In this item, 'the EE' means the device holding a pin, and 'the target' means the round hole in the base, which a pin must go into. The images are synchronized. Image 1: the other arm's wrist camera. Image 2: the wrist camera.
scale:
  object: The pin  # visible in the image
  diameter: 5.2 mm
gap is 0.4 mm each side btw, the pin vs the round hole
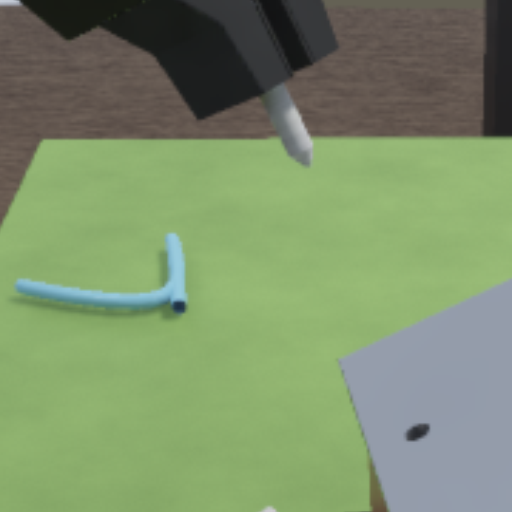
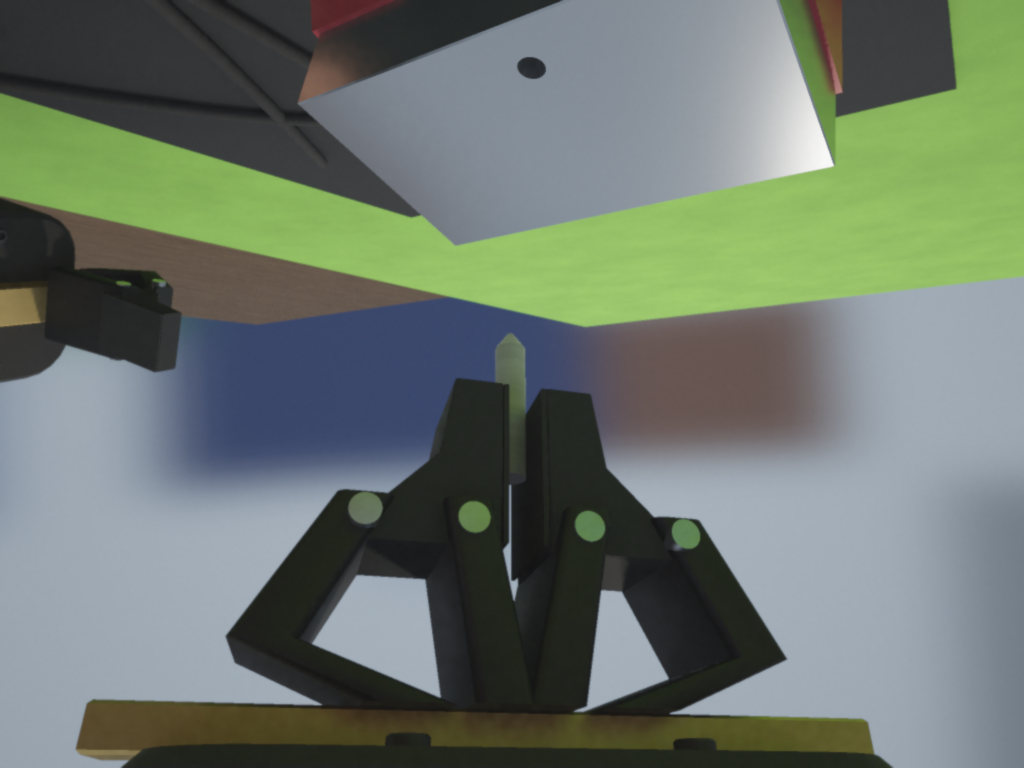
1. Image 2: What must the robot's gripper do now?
Tilt the pin's back end 8° left and 8° to the far side, pivoting on its tip. Shift the pin 4.9 mm left and 0.6 mm to the near side. Then guide it straight in.

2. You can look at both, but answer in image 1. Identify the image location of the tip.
(309, 166)

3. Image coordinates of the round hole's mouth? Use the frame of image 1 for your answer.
(417, 432)

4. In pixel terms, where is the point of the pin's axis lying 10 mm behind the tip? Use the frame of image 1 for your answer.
(283, 115)

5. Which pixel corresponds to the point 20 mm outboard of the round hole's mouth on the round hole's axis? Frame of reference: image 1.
(381, 357)

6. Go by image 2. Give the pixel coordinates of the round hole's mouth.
(531, 68)

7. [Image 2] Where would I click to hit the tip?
(510, 334)

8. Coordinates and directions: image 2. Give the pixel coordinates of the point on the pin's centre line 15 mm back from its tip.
(510, 409)

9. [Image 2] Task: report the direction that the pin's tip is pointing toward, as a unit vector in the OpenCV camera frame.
[0.00, -0.88, 0.48]

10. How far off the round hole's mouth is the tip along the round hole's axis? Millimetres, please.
60.7 mm

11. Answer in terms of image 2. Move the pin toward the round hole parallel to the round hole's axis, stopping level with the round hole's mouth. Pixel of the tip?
(554, 74)

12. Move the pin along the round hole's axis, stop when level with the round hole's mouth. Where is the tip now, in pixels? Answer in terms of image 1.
(428, 418)
